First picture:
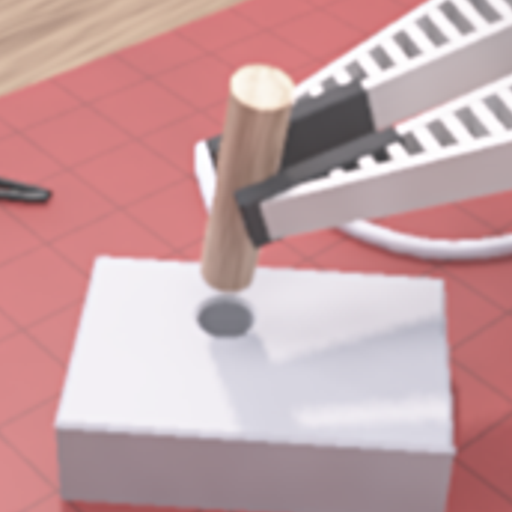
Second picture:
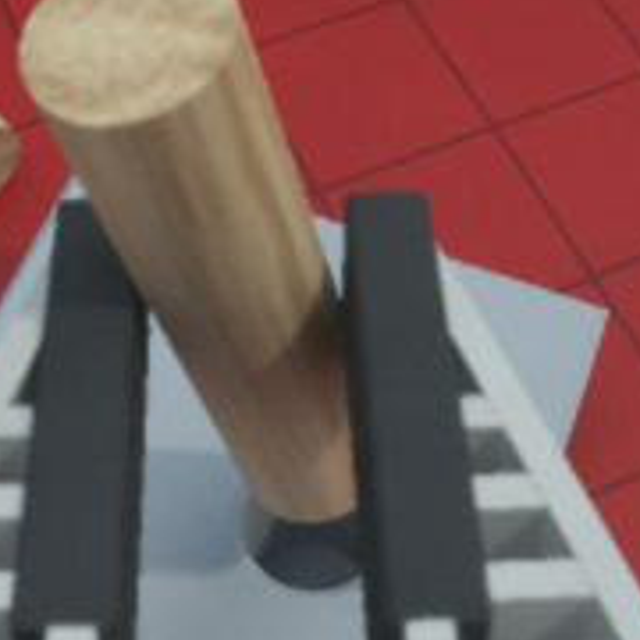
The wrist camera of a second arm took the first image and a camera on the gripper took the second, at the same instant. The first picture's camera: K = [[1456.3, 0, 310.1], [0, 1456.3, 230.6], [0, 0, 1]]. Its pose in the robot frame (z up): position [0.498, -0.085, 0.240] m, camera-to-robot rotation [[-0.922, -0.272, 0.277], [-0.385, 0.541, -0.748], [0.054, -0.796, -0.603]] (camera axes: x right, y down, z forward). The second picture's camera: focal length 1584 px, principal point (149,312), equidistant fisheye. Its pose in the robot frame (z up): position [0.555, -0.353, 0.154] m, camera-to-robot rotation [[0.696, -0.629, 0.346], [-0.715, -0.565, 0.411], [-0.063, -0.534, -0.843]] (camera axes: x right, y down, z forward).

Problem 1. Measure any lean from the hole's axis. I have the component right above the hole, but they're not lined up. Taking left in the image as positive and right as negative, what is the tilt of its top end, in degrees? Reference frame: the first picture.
-6.2°

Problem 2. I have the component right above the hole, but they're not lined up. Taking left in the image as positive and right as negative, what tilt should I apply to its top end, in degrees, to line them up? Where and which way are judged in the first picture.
6.2°

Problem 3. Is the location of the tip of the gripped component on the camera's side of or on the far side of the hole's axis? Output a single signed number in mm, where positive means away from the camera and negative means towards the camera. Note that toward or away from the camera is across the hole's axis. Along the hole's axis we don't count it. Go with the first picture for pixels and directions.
0

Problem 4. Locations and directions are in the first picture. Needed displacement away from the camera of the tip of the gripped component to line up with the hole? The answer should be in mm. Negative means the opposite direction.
0

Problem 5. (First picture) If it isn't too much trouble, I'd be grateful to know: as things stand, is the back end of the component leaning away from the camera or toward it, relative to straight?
Toward

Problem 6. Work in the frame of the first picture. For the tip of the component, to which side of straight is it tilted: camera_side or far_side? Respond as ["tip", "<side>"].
["tip", "far_side"]
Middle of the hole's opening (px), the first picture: (225,316)
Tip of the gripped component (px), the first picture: (227,272)
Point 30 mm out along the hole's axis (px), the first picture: (228,210)
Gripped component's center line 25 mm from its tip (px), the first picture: (242,195)
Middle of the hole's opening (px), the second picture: (313,519)
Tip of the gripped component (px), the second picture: (314,453)
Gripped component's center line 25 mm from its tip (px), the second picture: (250,308)
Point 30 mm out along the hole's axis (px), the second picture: (324,350)
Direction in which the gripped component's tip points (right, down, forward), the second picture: [0.27, 0.48, 0.83]
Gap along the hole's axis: 13 mm
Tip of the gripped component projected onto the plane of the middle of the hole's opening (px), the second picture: (310,519)
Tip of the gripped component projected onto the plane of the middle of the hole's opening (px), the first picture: (226,317)

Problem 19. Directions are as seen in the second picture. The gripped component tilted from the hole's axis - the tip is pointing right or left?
Right
